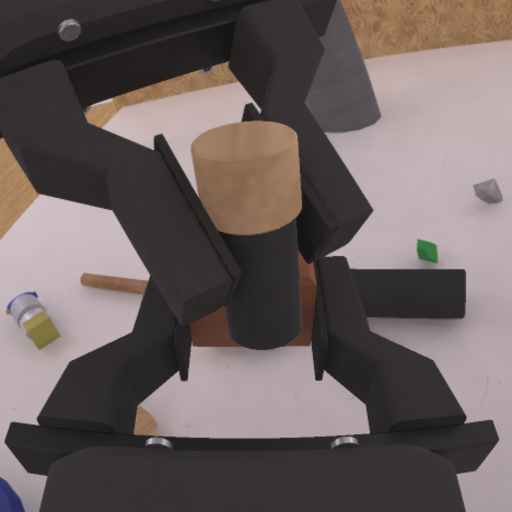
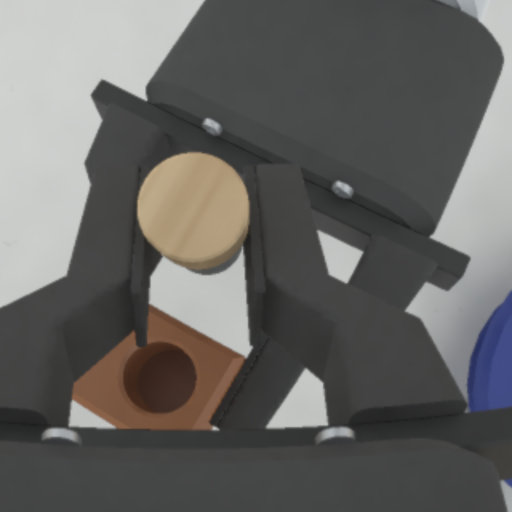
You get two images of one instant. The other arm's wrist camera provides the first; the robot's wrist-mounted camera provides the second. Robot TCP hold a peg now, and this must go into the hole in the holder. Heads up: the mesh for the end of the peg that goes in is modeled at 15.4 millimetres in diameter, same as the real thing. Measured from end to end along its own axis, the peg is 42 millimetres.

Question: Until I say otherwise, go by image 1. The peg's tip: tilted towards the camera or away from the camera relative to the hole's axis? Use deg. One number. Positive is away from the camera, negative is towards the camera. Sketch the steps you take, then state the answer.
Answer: If it were straight, the peg would be seen about 43° from end-on
It's seen about 48° from end-on
Its tail end leans 48 - 43 = 5° away from the camera, so its tip points towards the camera
Answer: -5
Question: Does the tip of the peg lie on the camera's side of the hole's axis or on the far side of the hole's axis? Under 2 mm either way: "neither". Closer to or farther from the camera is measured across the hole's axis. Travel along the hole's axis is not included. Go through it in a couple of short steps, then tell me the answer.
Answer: Tip at [265, 329], hole at [240, 248]
Gap along the axis ≈ 2.4 mm
Pushed straight in, it lands at [265, 337]
Its miss has a component of 87.8 px towards the camera
Scale that way ≈ 2.87 px/mm
Offset = 87.8 / 2.87 = 30.6 mm
Answer: camera's side
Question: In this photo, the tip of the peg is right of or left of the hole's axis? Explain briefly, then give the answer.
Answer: Tip at [265, 329], hole at [240, 248]
Gap along the axis ≈ 2.4 mm
Pushed straight in, it lands at [265, 337]
Its miss has a component of 24.4 px right
Scale that way ≈ 4.28 px/mm
Offset = 24.4 / 4.28 = 5.7 mm
Answer: right
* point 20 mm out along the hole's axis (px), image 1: [239, 181]
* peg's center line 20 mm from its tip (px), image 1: [256, 248]
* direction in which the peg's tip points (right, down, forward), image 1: [0.10, 0.89, 0.45]
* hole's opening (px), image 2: [158, 377]
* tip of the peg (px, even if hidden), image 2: [207, 240]
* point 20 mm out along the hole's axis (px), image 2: [140, 369]
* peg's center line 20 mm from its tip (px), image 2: [201, 226]
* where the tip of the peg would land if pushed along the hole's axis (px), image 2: [208, 243]
